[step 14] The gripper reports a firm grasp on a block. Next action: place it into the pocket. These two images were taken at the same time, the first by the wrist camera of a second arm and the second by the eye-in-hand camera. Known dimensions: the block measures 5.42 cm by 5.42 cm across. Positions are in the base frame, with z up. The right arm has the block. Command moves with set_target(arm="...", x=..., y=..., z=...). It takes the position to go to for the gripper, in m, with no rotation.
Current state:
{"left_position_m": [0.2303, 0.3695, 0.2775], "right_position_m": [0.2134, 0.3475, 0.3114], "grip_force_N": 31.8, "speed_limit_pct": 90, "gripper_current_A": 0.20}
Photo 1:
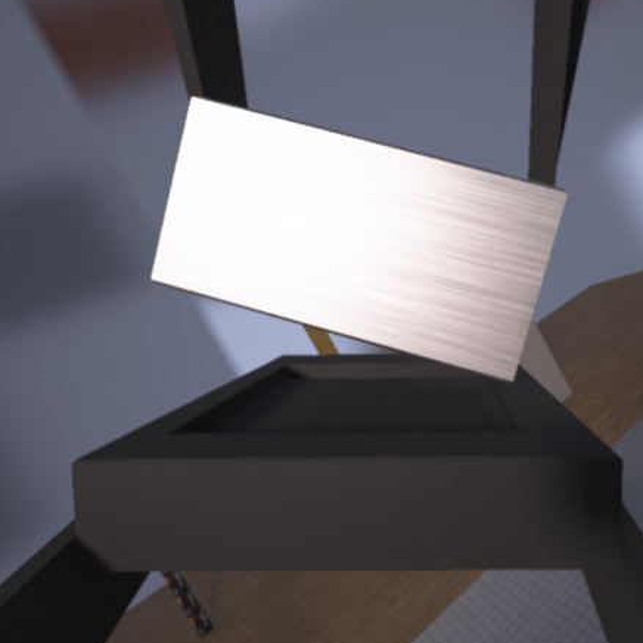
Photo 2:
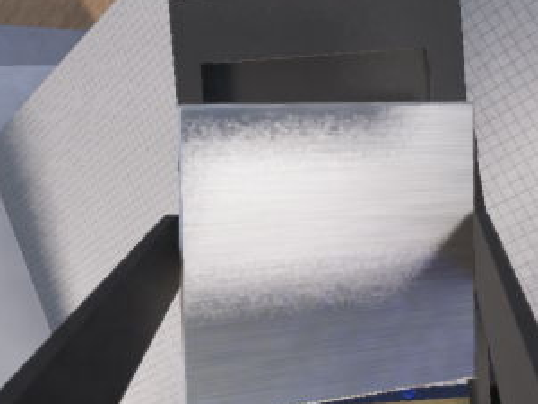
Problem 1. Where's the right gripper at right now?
[0.2134, 0.3475, 0.3114]
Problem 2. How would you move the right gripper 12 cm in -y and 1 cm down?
set_target(arm="right", x=0.2134, y=0.2275, z=0.3014)
